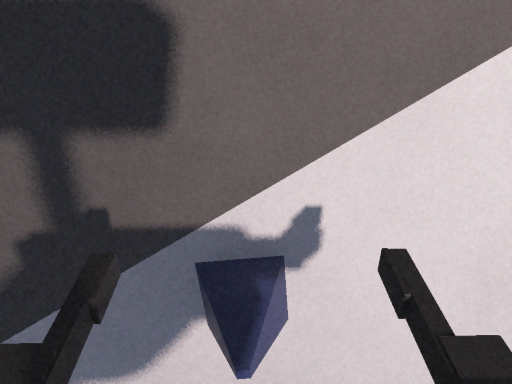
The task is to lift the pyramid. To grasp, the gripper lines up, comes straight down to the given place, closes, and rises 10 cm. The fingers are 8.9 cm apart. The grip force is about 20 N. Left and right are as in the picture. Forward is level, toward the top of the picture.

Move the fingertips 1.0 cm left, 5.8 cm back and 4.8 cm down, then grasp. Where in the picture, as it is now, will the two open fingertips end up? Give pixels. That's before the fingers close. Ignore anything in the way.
(145, 289) and (316, 286)

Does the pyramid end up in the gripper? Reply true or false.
true

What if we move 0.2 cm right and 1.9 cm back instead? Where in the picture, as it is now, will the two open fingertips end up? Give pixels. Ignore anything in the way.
(133, 303) and (375, 300)

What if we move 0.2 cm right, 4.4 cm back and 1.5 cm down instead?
(151, 319) and (358, 316)
